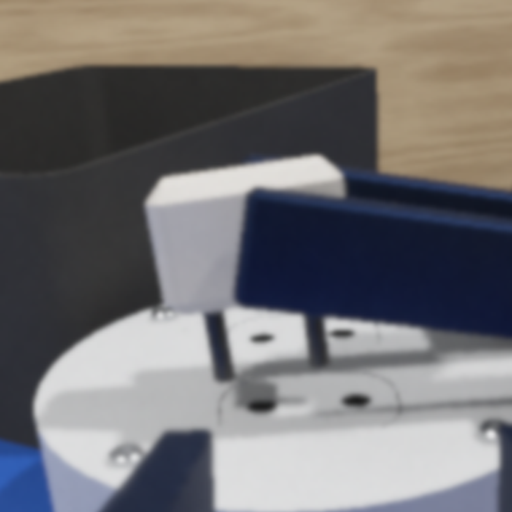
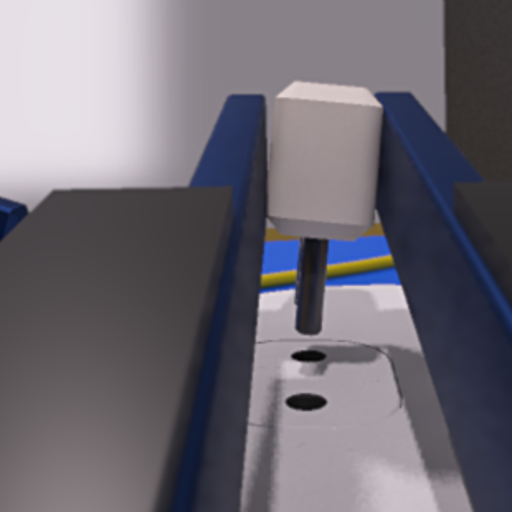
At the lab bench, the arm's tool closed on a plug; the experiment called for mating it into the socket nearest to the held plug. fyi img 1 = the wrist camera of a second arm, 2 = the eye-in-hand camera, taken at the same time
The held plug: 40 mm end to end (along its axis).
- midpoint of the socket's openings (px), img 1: (309, 403)
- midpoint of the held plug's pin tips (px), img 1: (272, 373)
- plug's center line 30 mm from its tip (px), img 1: (249, 222)
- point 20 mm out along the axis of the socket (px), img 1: (303, 310)
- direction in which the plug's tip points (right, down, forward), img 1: [0.13, 0.93, 0.35]
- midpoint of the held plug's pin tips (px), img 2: (306, 318)
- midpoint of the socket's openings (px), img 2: (307, 377)
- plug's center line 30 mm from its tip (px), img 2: (321, 145)
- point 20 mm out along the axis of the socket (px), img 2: (306, 253)
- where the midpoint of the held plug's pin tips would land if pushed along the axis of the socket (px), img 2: (306, 361)
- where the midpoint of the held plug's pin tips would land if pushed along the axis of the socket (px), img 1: (275, 406)

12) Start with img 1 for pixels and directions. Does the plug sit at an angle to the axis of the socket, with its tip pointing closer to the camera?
yes

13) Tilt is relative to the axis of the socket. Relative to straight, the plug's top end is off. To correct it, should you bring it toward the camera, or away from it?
toward

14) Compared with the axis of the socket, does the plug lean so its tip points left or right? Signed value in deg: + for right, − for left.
4

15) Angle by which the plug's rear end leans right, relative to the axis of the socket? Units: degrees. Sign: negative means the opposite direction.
-4

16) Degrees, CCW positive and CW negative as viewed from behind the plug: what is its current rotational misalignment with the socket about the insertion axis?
2°

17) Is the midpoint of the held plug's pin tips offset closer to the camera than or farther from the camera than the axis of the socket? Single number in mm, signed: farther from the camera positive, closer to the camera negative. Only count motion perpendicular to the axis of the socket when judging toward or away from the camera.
-0.2
